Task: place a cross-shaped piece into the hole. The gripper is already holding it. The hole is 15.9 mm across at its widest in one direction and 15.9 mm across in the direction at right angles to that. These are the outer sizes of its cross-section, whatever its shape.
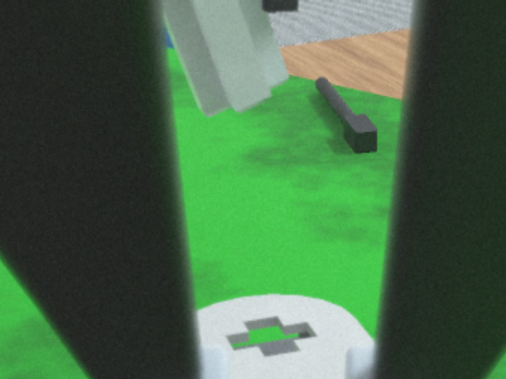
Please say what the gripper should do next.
Tilt the cross-shaped piece's back end 17° to the right and 4° further from the camera, pivoting on its tip. Move the cross-shaped piece 2 mm to the right and 8 mm nearer to the camera. Then guide it straight in.
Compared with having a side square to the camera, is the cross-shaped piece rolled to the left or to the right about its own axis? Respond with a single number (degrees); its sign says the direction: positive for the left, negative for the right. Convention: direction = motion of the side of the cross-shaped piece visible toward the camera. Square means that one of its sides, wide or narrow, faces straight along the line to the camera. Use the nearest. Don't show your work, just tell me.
-8
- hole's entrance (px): x=271, y=335
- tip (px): x=244, y=96
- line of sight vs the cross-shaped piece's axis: 72°
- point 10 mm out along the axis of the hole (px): x=268, y=284
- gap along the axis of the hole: 41 mm
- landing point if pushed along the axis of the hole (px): x=259, y=318
